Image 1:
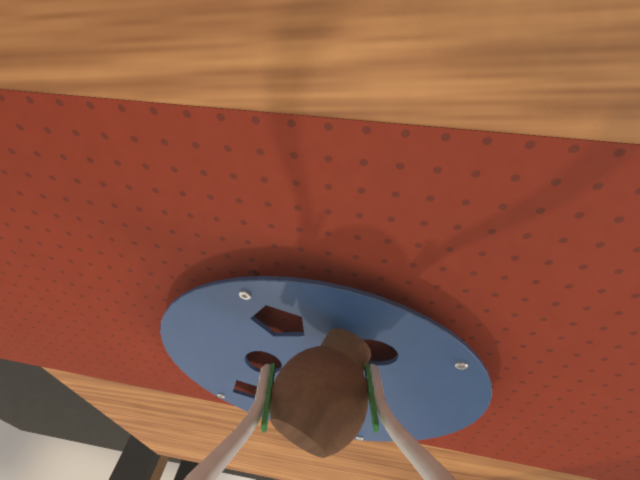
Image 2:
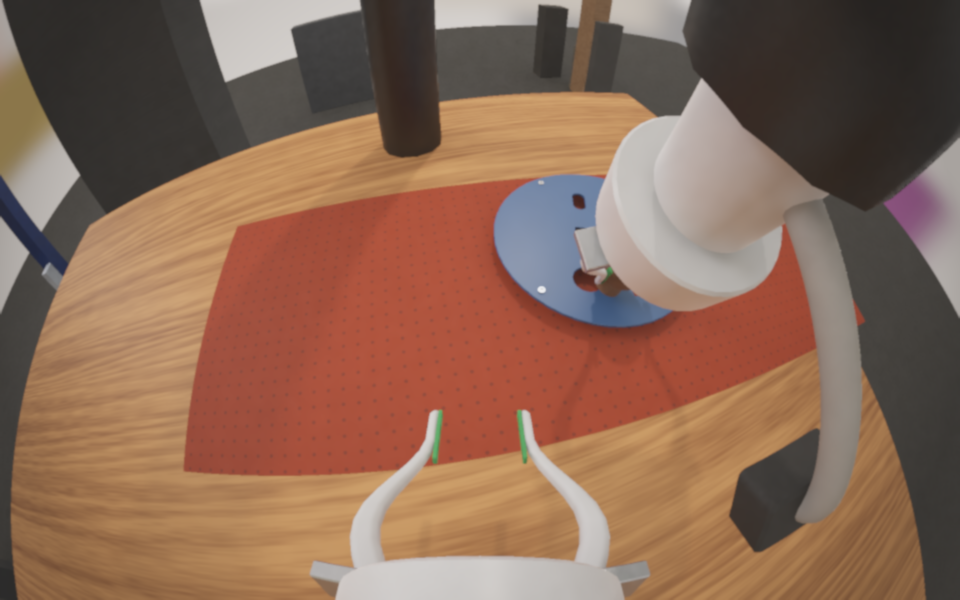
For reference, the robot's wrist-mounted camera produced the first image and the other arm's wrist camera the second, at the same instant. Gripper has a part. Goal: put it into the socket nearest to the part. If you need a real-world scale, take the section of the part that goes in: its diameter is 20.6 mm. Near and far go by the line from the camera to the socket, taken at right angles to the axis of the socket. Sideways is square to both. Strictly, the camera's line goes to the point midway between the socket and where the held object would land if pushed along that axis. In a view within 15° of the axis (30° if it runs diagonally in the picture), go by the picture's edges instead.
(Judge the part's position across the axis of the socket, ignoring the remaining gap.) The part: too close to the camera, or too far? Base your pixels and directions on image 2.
Too close

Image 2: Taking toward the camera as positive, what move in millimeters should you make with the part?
-2 mm

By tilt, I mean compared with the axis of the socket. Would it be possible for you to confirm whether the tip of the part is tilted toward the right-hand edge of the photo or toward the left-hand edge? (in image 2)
It is tilted toward the left-hand edge.

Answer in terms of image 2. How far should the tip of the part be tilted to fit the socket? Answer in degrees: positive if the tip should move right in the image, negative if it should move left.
+13°

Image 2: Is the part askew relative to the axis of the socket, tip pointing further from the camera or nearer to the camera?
Nearer

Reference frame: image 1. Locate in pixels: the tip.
[349, 343]

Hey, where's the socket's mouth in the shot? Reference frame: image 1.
[372, 353]

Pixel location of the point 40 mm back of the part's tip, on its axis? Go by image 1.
[301, 431]

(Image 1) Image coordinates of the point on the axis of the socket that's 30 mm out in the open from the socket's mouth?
[364, 421]

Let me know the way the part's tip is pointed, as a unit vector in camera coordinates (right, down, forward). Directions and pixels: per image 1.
[0.49, -0.65, 0.59]

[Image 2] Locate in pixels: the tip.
[606, 286]

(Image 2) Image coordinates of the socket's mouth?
[587, 279]

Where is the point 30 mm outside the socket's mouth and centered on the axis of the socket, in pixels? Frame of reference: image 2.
[598, 251]

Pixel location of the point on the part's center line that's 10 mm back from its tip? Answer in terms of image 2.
[614, 277]

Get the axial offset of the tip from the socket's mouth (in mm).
3 mm

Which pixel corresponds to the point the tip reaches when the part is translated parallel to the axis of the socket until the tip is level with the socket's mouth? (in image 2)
[605, 289]

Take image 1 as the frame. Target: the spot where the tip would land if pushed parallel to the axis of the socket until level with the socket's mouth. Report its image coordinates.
[350, 336]
